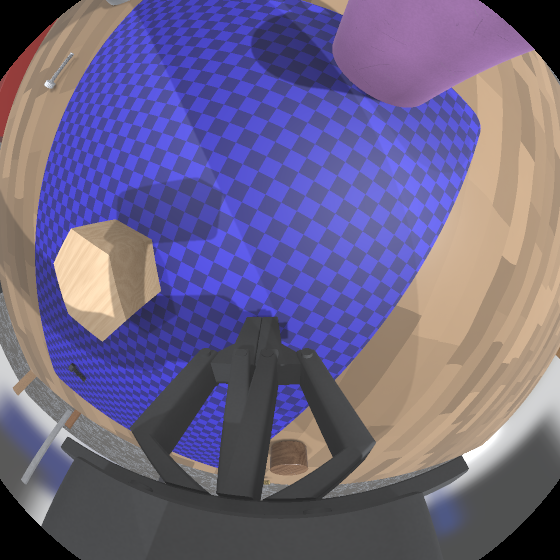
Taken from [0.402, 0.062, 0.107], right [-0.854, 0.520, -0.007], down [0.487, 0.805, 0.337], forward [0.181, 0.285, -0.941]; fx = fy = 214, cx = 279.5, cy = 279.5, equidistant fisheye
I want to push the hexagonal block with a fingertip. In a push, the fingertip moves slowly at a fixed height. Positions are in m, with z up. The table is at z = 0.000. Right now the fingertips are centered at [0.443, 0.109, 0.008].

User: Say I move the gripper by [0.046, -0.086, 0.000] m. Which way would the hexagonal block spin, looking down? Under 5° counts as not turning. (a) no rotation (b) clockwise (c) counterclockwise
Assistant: c

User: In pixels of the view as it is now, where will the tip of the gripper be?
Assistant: [117, 241]

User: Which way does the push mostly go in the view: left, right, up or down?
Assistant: left

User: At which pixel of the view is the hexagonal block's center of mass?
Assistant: [105, 277]
